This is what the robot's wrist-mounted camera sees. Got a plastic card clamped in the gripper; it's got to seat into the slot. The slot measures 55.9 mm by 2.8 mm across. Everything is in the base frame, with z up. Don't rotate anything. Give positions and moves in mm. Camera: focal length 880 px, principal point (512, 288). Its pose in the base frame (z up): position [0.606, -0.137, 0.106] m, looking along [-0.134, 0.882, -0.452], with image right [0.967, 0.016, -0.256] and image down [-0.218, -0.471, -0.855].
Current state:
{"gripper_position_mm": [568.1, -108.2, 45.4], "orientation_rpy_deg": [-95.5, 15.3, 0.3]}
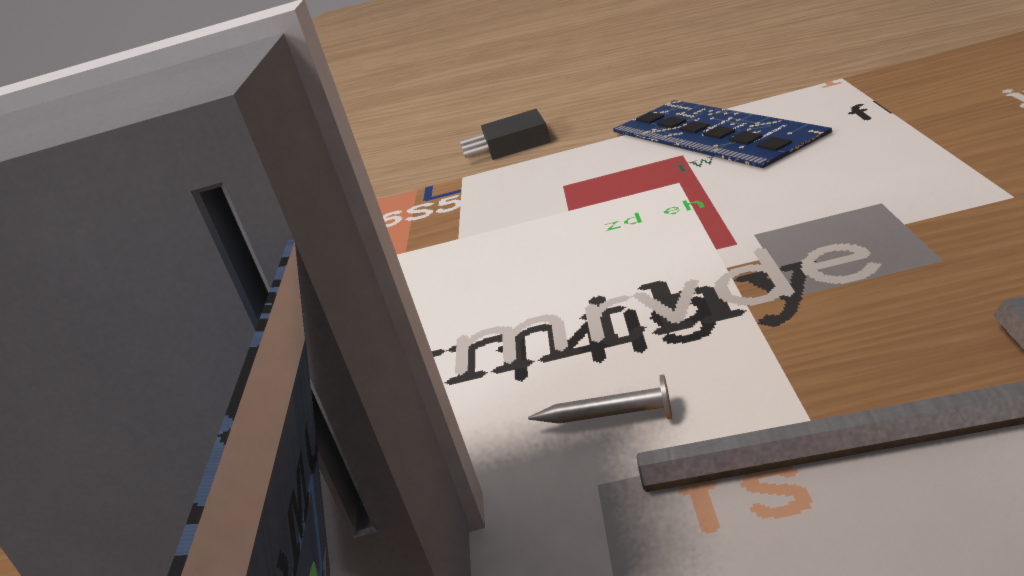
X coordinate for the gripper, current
568.1 mm

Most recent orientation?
[-95.5, 15.3, 0.3]

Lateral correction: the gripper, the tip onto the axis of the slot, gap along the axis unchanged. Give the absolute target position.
[568.2, -108.2, 52.1]
